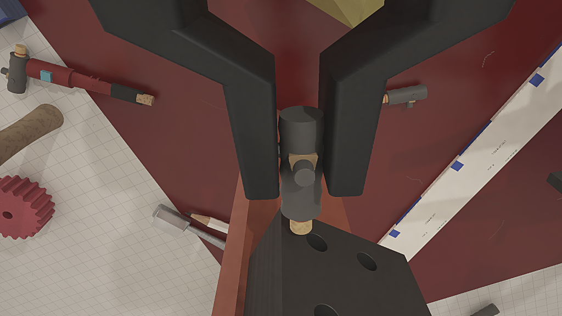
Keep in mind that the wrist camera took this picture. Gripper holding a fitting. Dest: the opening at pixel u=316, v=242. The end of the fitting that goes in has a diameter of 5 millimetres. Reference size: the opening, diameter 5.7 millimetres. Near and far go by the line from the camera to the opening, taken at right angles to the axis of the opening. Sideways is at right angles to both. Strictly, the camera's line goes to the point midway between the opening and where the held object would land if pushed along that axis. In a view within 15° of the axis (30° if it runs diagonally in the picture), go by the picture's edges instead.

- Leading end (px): [300, 227]
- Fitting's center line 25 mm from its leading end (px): [301, 126]
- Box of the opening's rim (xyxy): [306, 233, 327, 251]
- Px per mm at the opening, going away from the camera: 2.3
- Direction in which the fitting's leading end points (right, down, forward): [0.03, 0.87, 0.49]
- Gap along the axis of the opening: 3.2 mm
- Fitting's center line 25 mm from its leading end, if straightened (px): [360, 137]
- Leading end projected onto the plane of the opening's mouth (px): [294, 237]

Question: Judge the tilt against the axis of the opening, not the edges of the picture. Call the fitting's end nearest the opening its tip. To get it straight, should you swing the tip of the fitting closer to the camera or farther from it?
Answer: closer

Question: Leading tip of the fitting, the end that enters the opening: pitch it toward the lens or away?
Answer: Toward the lens

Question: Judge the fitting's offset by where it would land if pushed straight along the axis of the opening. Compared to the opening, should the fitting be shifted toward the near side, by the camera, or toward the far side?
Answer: Toward the far side, 4.0 mm.

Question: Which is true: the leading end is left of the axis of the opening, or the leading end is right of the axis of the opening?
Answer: Left

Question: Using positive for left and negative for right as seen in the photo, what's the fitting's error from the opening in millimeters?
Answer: +4.9 mm

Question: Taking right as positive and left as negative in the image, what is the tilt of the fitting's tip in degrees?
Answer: 24°

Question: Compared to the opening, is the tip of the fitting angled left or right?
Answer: Right.
